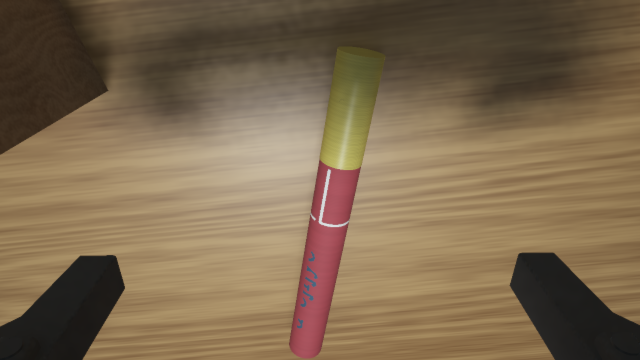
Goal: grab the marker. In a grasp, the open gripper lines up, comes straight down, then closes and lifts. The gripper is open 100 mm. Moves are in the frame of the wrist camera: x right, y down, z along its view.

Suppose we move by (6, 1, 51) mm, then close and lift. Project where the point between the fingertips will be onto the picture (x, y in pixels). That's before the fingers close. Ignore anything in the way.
(333, 243)

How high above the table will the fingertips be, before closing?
22 mm

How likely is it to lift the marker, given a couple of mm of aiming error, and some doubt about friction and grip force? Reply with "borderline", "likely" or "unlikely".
unlikely
